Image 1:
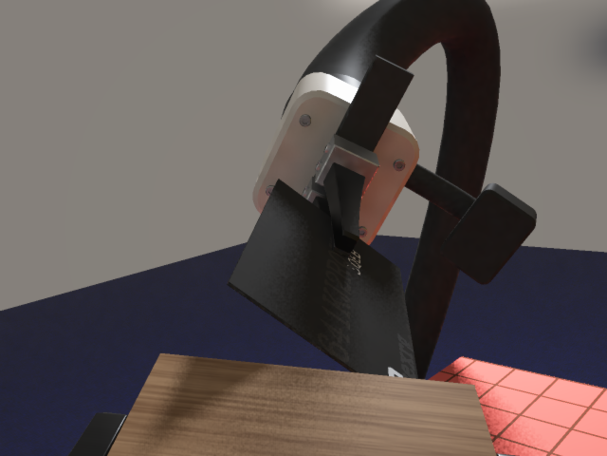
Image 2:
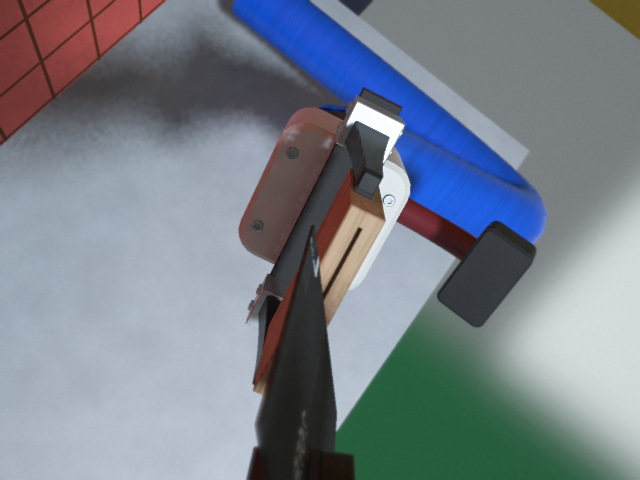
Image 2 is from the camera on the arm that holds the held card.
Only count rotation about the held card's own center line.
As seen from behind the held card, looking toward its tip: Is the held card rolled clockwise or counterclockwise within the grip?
counterclockwise
